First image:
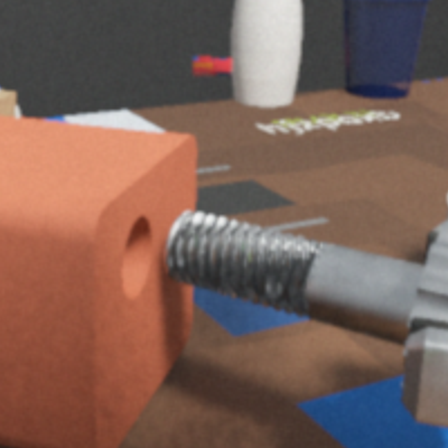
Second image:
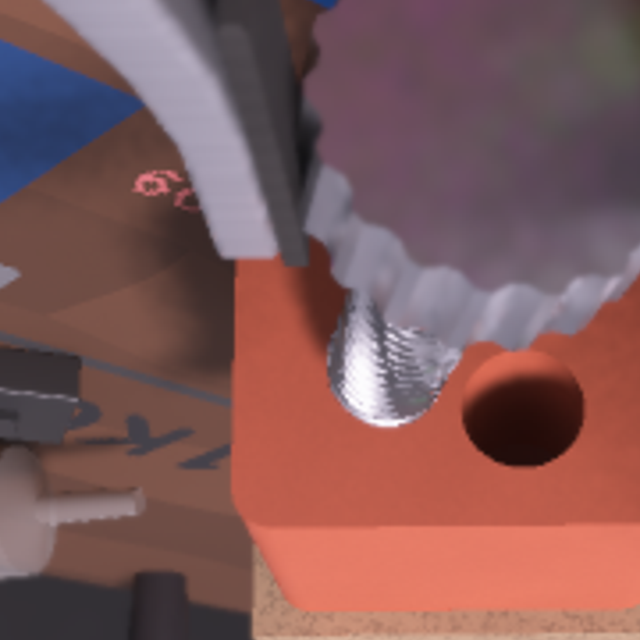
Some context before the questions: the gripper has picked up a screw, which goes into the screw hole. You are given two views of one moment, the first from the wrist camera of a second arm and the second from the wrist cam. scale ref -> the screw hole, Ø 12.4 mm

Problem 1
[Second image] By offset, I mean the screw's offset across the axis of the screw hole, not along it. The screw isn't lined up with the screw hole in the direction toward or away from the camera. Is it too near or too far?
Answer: Too far
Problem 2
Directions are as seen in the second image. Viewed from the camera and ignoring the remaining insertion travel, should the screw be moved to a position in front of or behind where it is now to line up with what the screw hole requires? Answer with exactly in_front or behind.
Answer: in_front
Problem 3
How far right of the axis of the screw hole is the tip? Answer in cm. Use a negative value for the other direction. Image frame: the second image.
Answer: -1.36
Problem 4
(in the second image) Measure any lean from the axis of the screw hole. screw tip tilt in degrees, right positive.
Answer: -14
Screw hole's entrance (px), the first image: [137, 257]
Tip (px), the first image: [181, 245]
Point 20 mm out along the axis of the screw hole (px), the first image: [271, 277]
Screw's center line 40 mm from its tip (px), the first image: [427, 309]
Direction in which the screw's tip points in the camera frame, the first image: [-0.84, -0.19, 0.51]
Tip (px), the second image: [383, 371]
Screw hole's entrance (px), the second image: [522, 408]
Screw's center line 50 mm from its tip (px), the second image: [503, 114]
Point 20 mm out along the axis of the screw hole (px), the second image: [525, 330]
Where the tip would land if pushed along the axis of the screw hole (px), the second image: [384, 380]
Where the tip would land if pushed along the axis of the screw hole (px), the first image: [167, 243]
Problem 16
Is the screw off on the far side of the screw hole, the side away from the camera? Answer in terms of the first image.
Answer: Yes
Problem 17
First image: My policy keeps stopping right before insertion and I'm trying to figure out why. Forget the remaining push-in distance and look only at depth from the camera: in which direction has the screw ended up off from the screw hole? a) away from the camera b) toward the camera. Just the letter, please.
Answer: a
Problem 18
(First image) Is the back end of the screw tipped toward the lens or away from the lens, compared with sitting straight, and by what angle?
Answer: Toward the lens, 12°
